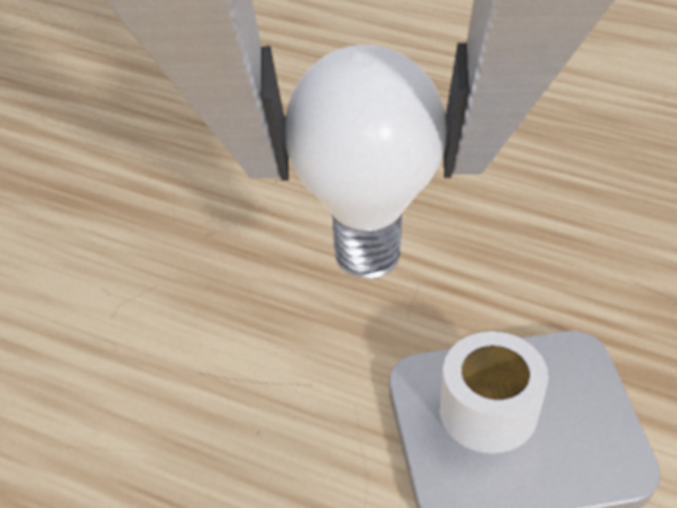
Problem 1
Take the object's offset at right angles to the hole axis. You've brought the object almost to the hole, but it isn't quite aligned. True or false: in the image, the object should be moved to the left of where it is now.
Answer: False

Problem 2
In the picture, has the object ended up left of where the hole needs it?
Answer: Yes

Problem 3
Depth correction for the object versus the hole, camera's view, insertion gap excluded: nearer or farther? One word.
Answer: nearer

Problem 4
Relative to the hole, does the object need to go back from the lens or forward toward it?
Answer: Forward toward the lens, 9.1 mm.

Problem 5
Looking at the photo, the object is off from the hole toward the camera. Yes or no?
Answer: No
